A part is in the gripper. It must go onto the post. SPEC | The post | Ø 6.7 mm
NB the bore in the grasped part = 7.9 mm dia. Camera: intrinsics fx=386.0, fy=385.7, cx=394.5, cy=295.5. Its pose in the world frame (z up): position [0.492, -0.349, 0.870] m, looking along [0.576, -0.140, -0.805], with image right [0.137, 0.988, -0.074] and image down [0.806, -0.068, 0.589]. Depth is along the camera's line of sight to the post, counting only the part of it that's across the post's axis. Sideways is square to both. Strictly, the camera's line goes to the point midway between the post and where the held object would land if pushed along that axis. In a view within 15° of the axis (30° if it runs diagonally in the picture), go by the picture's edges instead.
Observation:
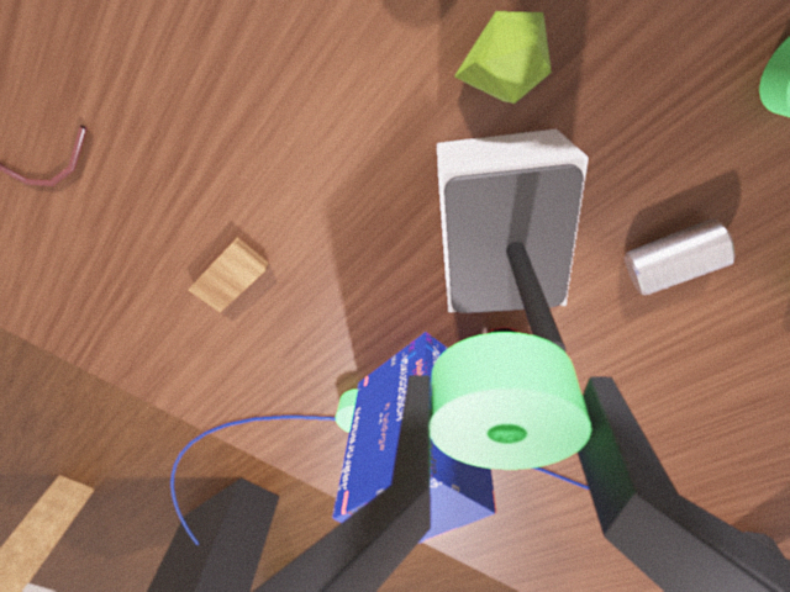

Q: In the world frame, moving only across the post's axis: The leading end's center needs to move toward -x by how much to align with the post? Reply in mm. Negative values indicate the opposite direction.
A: -5.5
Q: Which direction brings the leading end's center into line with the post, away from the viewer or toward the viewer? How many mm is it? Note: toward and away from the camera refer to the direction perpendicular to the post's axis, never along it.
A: Away, 8.9 mm
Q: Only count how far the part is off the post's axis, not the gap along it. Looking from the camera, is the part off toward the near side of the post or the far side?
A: Near side
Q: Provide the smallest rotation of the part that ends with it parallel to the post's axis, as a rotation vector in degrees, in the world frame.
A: [-3, -5, 0]
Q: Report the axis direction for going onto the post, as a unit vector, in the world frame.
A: [0.00, 0.00, -1.00]
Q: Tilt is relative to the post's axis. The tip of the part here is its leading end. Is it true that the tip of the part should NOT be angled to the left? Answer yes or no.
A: no
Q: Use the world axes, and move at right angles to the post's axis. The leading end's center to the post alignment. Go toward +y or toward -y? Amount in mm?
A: +y, 14.8 mm
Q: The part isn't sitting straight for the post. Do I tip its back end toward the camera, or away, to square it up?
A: Toward
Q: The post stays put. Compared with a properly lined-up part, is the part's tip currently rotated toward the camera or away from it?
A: The tip is rotated 5° toward the camera.
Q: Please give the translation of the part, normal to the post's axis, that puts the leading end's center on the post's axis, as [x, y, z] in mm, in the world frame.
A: [5.5, 14.8, 0.0]
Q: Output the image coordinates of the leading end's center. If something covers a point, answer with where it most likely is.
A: (500, 378)
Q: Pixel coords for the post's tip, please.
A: (552, 351)
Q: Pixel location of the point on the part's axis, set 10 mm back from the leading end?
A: (505, 418)
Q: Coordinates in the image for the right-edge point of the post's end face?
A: (566, 348)
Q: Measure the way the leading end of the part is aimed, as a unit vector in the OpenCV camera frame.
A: [0.11, -0.66, 0.74]
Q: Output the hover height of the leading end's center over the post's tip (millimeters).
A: 13.3 mm
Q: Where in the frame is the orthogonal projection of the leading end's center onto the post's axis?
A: (567, 392)
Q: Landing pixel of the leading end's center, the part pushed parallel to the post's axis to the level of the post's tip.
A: (492, 338)
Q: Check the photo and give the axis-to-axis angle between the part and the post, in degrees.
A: 6 deg
